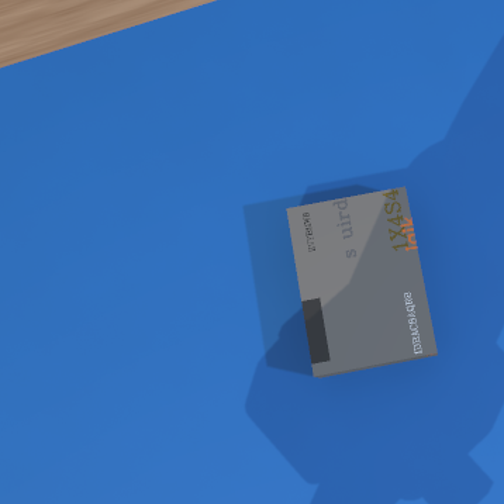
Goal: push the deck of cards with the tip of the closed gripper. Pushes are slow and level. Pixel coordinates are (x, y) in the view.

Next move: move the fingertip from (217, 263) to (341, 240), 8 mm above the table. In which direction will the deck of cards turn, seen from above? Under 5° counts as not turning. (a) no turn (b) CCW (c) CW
c
